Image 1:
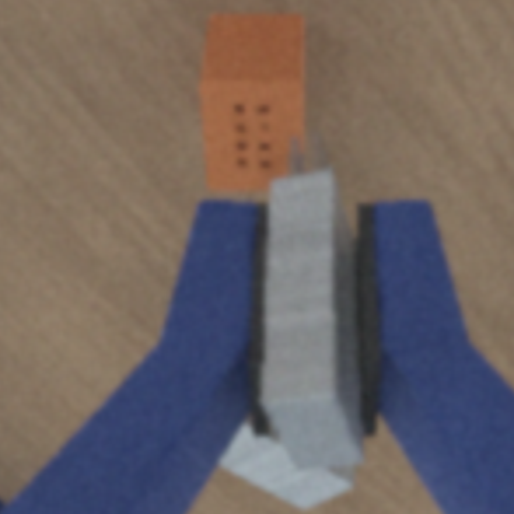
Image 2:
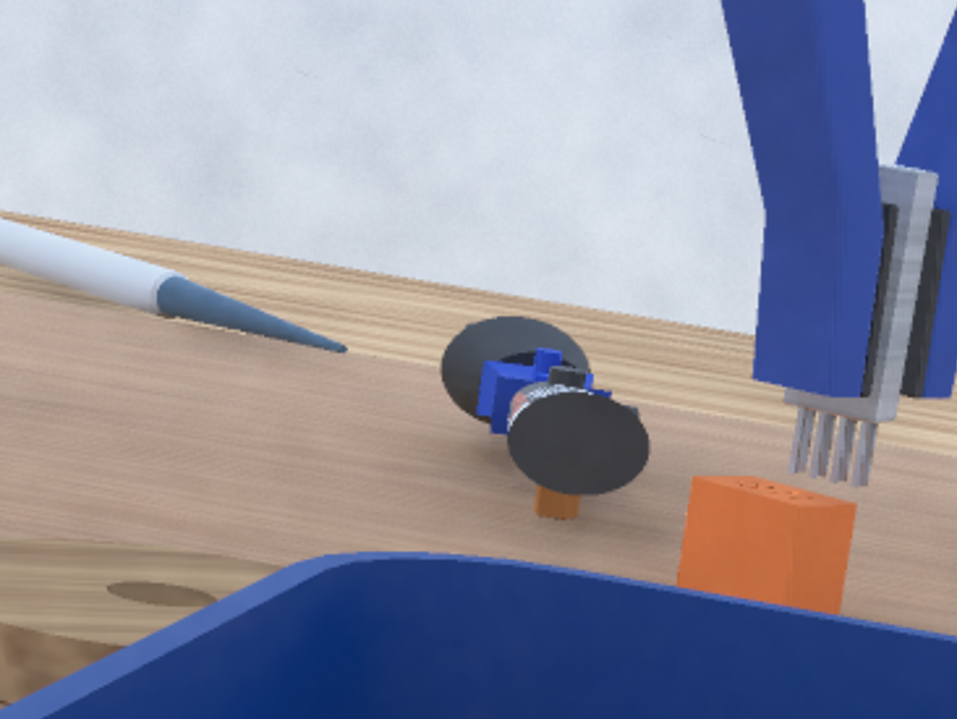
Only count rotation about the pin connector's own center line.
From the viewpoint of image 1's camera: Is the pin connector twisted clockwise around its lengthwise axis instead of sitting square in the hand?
No
